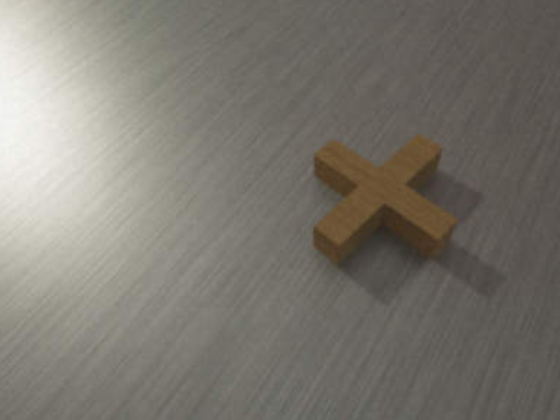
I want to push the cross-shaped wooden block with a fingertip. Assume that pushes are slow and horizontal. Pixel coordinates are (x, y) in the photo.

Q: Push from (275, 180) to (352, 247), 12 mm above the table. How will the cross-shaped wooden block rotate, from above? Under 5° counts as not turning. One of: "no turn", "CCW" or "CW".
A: CCW
